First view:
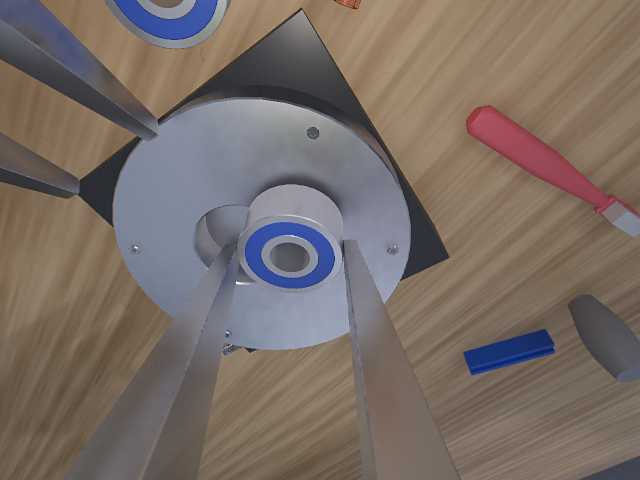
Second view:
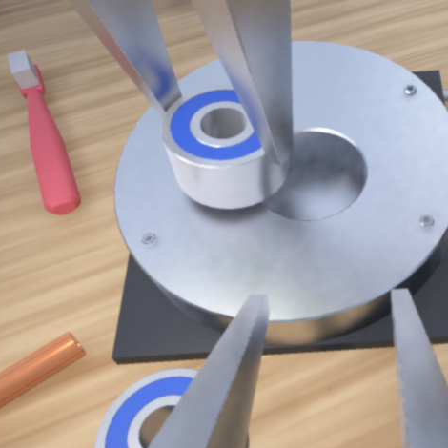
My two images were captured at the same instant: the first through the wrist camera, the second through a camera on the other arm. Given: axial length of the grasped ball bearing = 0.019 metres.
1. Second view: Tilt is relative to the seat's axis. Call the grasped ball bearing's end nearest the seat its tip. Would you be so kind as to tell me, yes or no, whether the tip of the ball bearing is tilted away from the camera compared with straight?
No
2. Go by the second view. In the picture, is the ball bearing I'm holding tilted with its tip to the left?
Yes
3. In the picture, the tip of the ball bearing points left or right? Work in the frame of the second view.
left
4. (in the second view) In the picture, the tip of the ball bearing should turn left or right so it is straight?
right
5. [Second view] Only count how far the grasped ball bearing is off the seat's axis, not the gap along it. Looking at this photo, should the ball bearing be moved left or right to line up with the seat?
It should be moved right.
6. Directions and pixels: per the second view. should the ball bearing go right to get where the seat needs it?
yes
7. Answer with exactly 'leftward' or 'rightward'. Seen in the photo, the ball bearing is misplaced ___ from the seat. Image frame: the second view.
leftward
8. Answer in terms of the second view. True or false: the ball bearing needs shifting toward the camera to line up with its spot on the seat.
True
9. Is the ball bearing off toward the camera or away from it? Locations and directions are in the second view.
away
